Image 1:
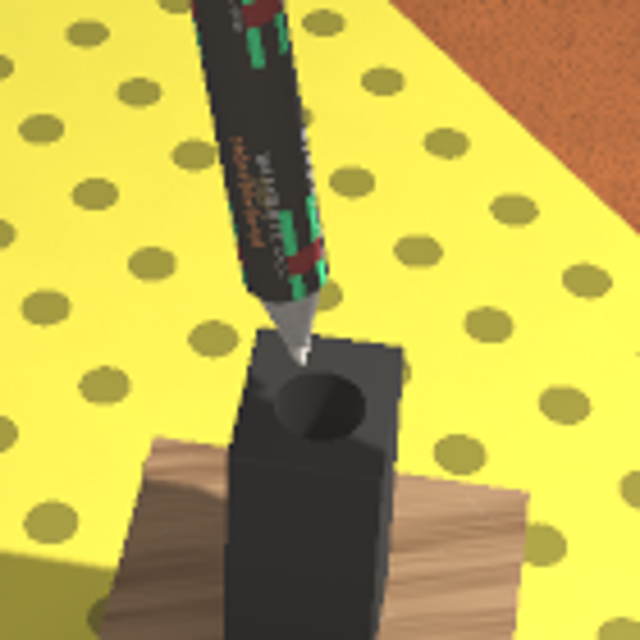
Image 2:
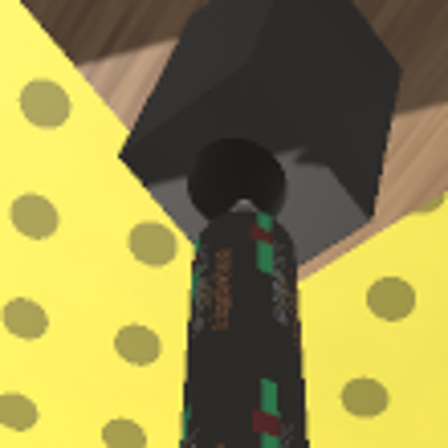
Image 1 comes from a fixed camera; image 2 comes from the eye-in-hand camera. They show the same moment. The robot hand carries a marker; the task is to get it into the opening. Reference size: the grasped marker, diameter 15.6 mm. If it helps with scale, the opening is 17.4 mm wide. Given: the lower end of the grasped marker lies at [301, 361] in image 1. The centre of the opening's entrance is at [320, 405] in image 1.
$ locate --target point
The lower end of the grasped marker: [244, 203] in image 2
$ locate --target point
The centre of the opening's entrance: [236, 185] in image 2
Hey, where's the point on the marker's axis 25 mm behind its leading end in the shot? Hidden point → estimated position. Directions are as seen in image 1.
[282, 258]

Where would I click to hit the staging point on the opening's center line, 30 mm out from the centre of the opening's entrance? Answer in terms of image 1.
[325, 291]

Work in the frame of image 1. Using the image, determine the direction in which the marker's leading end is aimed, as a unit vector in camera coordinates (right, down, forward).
[0.16, 0.82, 0.54]

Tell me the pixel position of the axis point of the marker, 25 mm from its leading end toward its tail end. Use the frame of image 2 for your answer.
[244, 268]

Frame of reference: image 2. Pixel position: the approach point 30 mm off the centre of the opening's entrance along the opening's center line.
[205, 271]

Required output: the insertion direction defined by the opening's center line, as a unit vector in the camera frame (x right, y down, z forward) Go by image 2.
[0.16, -0.60, 0.79]

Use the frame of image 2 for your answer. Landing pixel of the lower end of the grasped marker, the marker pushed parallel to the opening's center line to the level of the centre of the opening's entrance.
[254, 174]

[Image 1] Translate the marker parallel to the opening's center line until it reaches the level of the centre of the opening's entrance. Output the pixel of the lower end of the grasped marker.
[299, 402]

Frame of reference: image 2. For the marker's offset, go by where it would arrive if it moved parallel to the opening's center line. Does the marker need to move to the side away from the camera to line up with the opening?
Yes

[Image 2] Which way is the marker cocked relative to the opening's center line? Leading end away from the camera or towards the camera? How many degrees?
7° away

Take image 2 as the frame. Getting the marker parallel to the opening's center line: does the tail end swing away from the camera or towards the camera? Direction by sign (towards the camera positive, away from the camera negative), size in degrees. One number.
-7
